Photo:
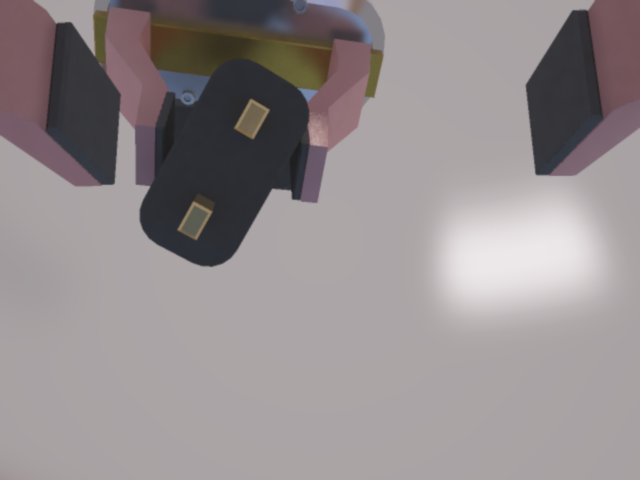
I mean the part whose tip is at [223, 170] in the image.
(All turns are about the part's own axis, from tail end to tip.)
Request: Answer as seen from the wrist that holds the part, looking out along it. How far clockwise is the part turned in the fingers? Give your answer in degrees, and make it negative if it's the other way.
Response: -24
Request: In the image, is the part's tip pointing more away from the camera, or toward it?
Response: toward
